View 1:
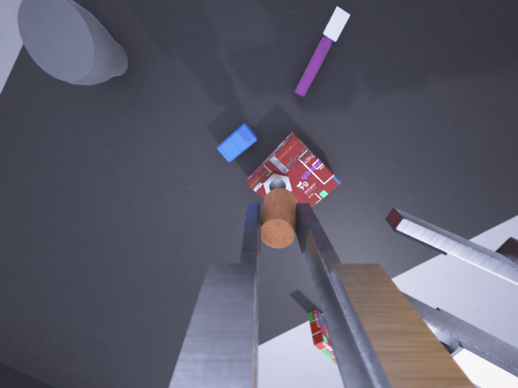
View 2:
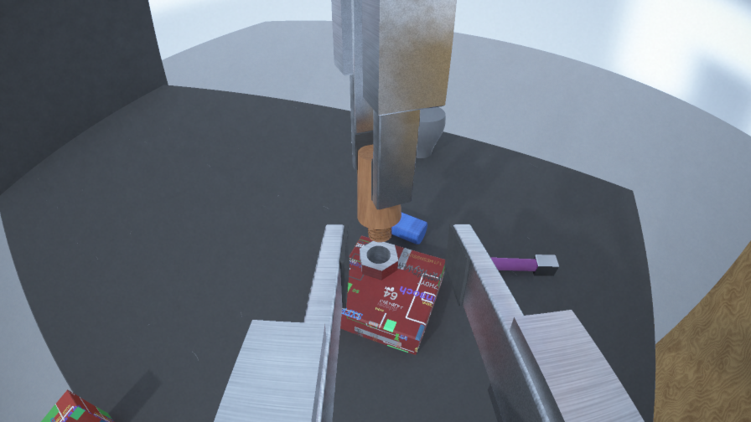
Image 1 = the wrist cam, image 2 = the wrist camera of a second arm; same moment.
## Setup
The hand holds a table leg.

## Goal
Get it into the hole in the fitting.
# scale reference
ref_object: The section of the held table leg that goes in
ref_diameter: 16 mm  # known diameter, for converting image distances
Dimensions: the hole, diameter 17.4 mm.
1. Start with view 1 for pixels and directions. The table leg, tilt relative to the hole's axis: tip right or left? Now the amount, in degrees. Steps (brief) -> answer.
Tip at (281, 195)
50 mm back along its center line: (278, 224)
If it were straight, that would be at (285, 225)
The difference has a component of 6.9 px left
At about 1.47 px/mm, that's 6.9 / 1.47 = 4.7 mm
Its tail end leans asin(4.7 / 50) = 5° that way, so its tip points right
So: right, 5°

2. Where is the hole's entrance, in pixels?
(277, 187)

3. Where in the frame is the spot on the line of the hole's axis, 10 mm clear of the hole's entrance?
(278, 190)

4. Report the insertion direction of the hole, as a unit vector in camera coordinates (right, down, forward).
[0.05, -0.39, 0.92]

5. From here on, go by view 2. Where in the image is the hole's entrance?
(378, 254)

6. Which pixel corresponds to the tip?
(380, 235)

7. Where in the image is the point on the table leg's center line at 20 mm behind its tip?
(379, 211)

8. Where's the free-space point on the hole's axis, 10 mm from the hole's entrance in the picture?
(378, 245)

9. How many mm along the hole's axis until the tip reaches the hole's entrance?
22.3 mm

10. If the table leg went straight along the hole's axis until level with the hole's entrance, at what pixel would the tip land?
(379, 256)

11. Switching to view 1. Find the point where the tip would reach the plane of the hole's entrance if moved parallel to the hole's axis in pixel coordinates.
(279, 187)

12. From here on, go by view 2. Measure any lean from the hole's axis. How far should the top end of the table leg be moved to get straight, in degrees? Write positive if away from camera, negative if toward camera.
-5°
